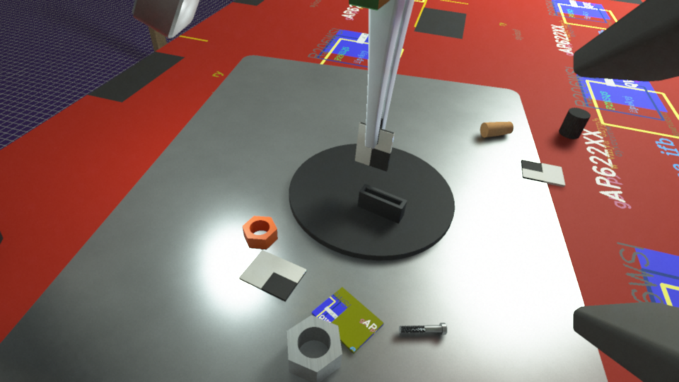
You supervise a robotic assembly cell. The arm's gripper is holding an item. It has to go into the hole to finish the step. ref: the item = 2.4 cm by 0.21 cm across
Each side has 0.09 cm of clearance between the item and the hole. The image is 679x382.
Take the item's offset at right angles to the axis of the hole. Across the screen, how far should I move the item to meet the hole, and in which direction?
11.1 mm to the right
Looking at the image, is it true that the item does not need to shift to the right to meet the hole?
No
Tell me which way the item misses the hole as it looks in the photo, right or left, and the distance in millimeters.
Left, 11.1 millimeters
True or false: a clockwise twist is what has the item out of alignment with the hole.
False
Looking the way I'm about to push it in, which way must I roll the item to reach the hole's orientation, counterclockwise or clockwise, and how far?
Clockwise, 4°.
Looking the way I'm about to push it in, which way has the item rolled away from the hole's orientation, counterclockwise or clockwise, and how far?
Counterclockwise, 4°.
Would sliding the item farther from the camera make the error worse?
Yes
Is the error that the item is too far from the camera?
Yes
